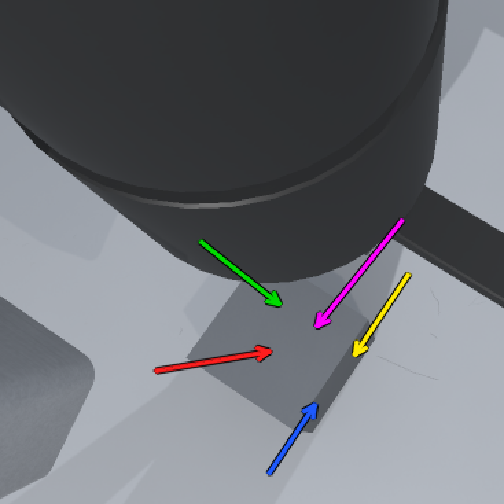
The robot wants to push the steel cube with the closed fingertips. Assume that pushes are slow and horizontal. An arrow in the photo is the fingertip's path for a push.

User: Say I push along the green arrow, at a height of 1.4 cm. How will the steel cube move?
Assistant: It slides, and turns clockwise by about 15° (seen from above).
